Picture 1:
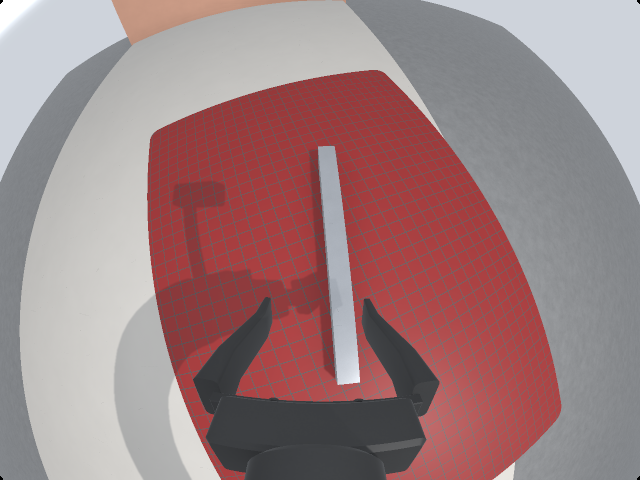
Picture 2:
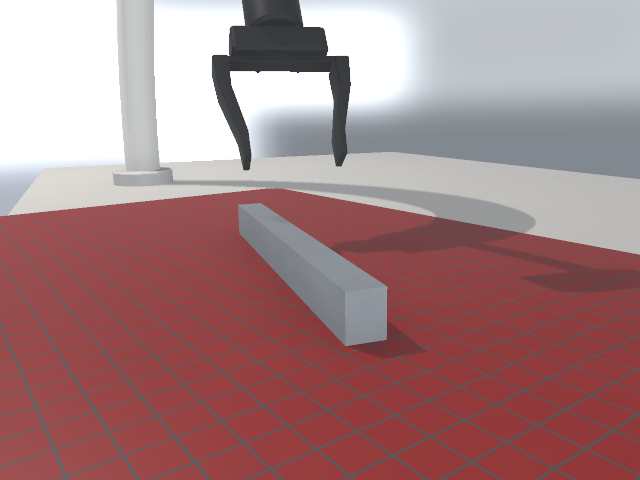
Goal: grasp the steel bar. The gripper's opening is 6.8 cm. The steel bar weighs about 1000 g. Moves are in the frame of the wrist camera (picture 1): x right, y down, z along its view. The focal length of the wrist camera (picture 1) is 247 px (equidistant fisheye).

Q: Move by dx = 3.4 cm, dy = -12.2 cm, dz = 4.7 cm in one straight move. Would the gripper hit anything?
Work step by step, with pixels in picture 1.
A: Path of the gripper's tip: [317, 311] to [353, 166]
Height above the table: 6.6 cm to 6.6 cm
Nothing is in the way.
Answer: No.

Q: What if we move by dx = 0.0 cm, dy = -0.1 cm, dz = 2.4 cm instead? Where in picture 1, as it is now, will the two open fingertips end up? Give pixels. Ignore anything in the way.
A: [277, 301] and [357, 302]

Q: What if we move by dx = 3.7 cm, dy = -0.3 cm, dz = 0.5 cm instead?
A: [321, 305] and [407, 303]

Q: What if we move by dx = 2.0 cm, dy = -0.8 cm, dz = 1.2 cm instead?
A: [299, 296] and [384, 296]

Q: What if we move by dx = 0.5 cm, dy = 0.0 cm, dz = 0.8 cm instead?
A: [279, 307] and [366, 308]

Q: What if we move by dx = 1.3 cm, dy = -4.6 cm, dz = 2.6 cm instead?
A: [291, 248] and [373, 249]

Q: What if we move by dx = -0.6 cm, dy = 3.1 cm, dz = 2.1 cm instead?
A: [270, 337] and [350, 339]

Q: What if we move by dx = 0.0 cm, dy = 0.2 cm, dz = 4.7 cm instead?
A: [281, 298] and [354, 299]
